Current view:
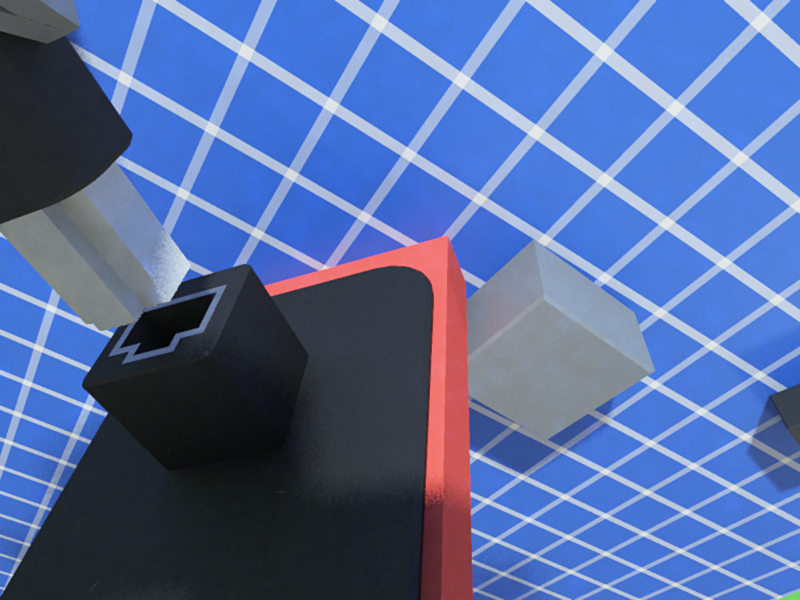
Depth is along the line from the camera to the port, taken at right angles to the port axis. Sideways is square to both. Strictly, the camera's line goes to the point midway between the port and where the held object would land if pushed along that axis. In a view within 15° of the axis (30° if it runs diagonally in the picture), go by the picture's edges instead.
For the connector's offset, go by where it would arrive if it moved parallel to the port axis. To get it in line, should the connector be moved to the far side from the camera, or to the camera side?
To the far side from the camera, 4 mm.
